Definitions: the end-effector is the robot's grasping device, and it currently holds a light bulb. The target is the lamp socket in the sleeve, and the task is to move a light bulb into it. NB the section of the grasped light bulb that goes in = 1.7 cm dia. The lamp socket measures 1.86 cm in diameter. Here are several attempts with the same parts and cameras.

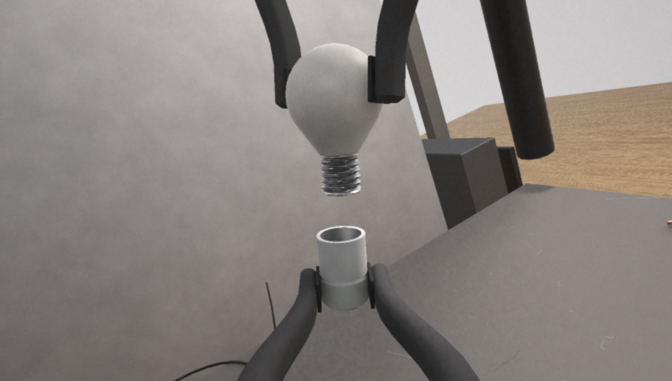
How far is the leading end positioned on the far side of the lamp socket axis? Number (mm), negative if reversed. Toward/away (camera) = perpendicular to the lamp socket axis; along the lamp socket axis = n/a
-3.5
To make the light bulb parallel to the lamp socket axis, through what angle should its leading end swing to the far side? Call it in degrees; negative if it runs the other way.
0.0
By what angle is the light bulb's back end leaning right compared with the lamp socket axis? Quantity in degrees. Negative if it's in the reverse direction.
0.0

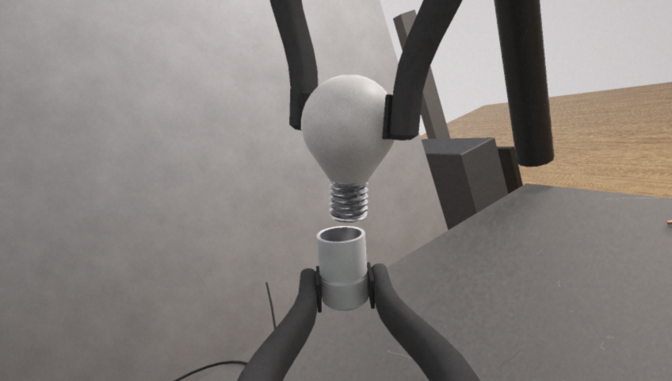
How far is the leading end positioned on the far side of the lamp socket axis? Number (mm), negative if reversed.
-1.4
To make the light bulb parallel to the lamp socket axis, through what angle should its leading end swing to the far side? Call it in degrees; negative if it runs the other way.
-3.0
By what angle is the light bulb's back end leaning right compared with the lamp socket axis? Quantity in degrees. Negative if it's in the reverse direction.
4.1

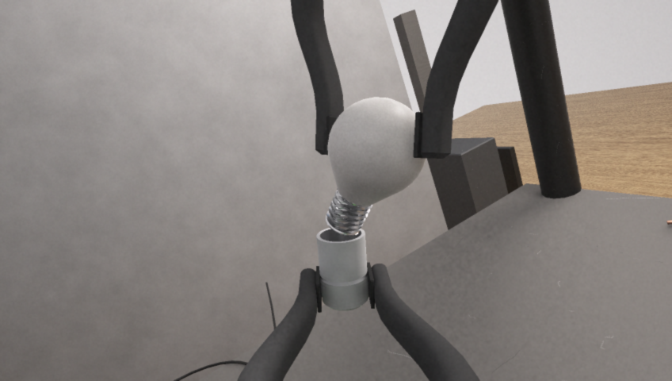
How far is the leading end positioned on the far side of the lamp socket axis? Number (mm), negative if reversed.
1.4
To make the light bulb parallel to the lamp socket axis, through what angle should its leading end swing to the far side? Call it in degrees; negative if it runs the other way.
-18.3
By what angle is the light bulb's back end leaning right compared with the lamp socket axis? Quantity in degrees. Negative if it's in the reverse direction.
23.7

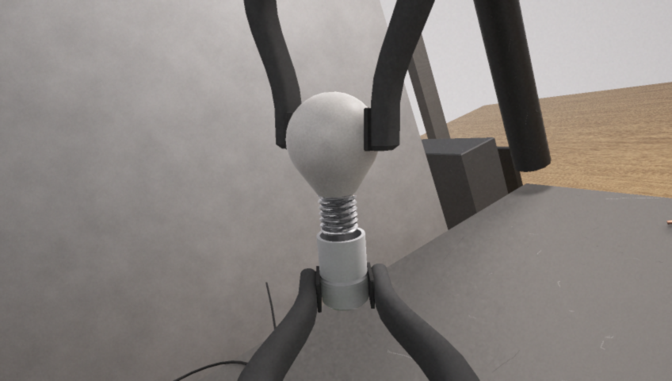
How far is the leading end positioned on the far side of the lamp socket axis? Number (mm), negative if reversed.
-0.5
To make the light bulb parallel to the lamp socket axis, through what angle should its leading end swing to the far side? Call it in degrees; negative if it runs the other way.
-0.1
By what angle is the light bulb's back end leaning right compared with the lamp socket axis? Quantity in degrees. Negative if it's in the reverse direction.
0.1

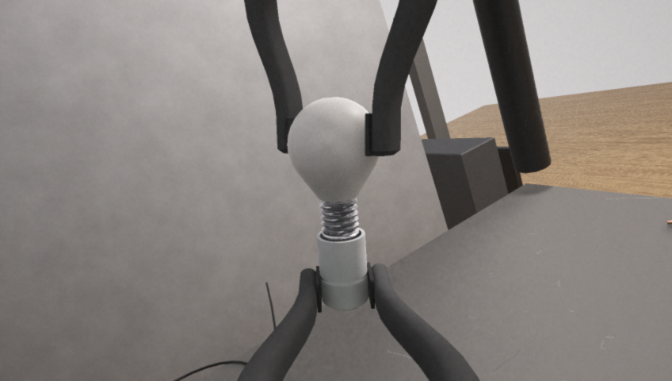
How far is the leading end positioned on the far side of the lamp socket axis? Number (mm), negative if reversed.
0.0
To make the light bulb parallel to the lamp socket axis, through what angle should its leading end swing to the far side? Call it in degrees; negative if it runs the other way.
0.0
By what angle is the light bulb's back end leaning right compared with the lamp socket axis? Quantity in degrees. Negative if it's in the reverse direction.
0.0

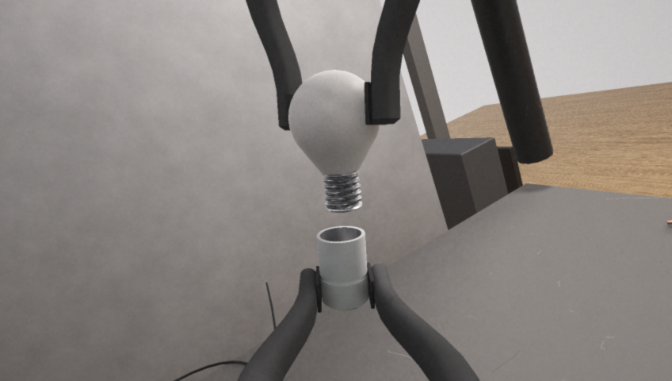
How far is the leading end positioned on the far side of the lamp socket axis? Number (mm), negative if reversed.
3.6
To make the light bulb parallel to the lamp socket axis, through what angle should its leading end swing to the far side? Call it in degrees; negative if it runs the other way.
1.0
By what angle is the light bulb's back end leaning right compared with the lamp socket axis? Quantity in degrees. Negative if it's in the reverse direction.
-1.8

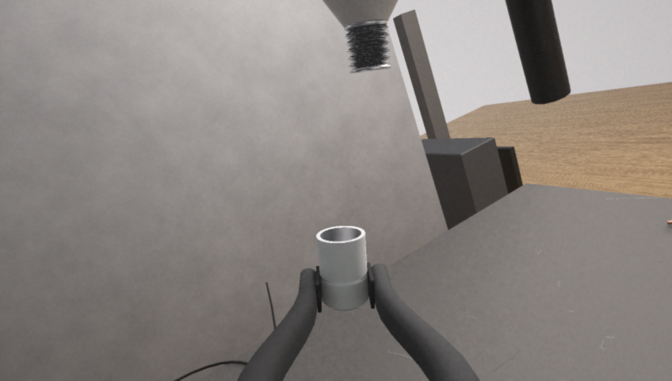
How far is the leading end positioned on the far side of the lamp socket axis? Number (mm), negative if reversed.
-4.5
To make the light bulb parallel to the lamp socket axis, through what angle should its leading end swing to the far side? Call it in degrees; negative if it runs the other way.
-1.9
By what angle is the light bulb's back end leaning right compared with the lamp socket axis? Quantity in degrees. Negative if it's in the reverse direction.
-2.9
